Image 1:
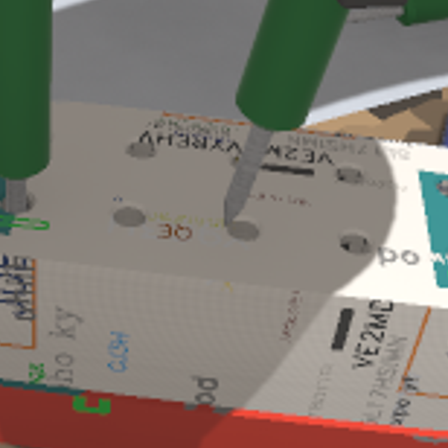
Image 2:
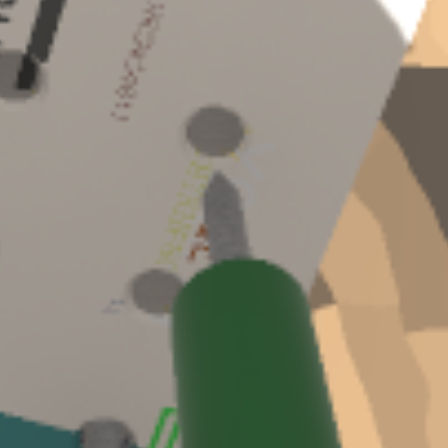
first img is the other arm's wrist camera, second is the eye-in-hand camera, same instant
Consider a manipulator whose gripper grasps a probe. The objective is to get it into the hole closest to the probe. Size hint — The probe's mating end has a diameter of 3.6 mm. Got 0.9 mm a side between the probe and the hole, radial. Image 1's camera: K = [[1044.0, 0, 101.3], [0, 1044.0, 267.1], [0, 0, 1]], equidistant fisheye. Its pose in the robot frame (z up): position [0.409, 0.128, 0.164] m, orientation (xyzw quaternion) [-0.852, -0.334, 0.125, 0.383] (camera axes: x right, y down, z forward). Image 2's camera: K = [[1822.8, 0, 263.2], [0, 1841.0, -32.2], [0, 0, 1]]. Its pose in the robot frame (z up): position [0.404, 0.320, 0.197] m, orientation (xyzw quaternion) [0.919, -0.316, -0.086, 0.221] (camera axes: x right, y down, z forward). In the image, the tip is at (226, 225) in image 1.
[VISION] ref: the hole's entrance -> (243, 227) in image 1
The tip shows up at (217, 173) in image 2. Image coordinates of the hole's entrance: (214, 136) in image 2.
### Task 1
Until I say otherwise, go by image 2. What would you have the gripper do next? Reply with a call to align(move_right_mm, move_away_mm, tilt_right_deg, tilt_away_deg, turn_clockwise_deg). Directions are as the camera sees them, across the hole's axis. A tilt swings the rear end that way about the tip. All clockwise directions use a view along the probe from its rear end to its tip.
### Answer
align(-0.5, -3.4, -6, 8, 0)
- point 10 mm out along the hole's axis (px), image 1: (251, 182)
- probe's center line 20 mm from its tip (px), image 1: (258, 138)
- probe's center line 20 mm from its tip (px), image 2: (233, 278)
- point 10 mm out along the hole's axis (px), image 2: (210, 196)
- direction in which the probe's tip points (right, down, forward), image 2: [-0.10, -0.35, 0.93]
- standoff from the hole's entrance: 1.1 mm
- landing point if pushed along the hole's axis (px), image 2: (217, 167)
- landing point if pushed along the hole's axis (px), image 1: (225, 230)
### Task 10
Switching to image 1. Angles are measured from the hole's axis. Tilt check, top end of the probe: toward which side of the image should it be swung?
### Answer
Left
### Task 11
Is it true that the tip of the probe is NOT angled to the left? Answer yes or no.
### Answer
no
